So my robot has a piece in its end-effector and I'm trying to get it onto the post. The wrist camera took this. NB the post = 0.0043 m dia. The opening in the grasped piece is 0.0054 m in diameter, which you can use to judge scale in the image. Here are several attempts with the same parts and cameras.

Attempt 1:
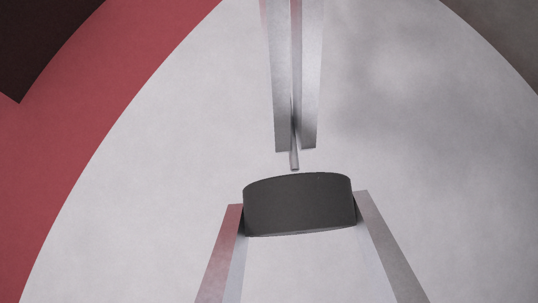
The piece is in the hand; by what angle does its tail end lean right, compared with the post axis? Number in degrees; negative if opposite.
0

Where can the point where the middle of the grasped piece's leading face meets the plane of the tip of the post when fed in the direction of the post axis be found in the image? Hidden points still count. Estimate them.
(294, 168)

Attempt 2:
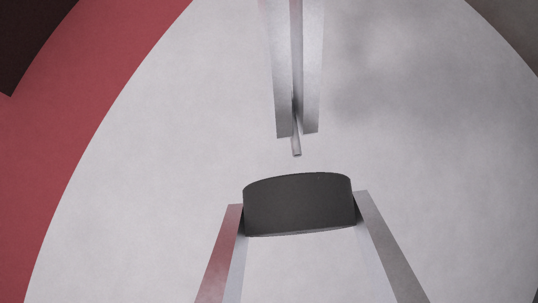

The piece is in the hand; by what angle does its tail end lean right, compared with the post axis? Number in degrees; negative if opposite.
-2

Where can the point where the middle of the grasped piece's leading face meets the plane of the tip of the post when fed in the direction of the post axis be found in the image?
(292, 156)

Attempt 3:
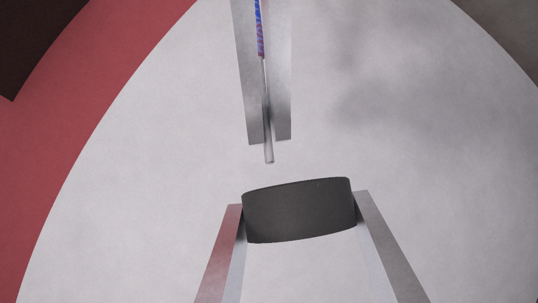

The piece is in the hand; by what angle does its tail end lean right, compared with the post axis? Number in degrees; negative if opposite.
2

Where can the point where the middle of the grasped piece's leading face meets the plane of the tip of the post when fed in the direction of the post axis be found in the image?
(291, 160)

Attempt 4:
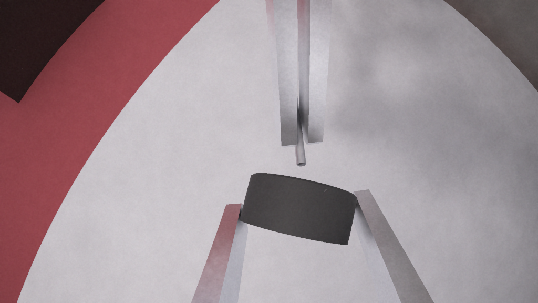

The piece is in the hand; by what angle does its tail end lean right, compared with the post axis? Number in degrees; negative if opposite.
-19

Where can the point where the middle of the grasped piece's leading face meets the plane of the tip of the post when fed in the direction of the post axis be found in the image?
(301, 165)

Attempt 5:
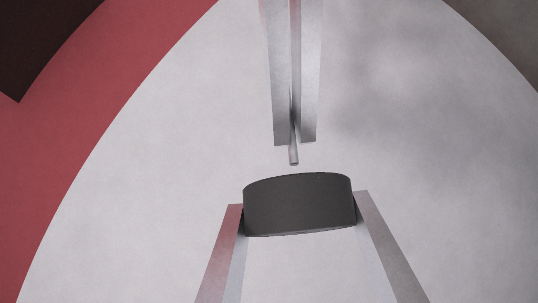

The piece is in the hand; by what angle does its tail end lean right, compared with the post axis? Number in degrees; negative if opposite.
0

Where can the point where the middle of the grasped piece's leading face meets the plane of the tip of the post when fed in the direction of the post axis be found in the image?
(294, 165)

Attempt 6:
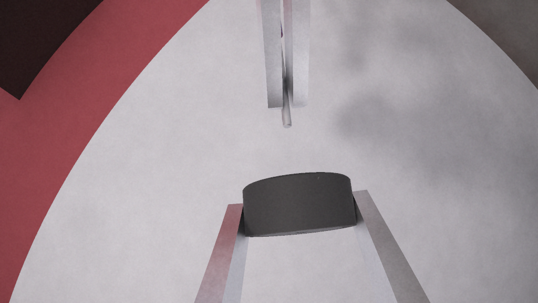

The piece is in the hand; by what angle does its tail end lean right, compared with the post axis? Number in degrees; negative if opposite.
0

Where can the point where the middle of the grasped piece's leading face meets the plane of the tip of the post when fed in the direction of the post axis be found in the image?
(290, 127)

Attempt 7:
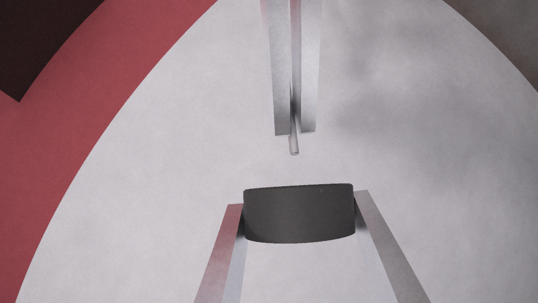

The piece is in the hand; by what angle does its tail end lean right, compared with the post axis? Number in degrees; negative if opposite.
-3

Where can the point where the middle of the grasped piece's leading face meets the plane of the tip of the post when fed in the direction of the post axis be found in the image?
(294, 152)

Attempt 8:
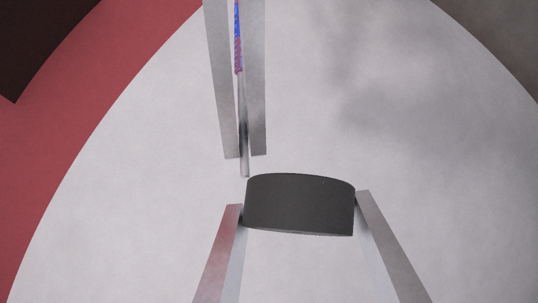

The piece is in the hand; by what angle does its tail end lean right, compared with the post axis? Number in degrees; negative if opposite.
-11

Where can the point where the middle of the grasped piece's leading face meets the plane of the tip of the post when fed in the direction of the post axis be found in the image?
(299, 171)
